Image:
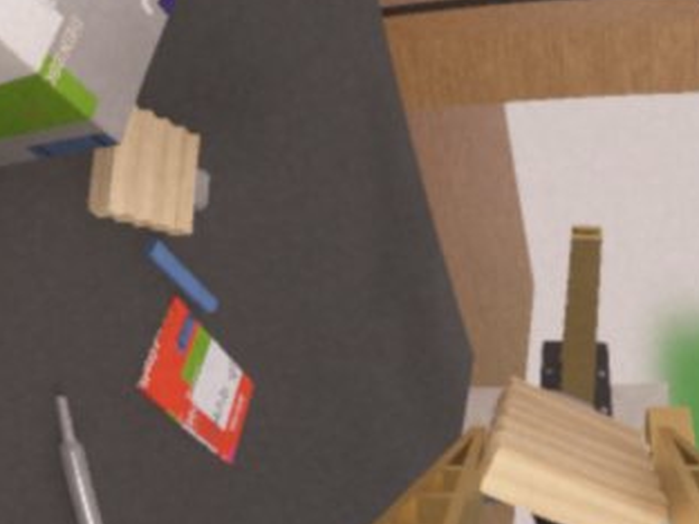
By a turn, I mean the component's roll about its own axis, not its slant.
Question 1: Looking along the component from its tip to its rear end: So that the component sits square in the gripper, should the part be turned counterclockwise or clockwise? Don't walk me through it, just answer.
Clockwise
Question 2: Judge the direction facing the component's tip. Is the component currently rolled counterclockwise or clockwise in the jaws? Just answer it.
Counterclockwise
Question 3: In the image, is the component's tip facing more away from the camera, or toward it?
Away
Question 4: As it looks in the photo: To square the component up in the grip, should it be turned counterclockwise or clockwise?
Counterclockwise
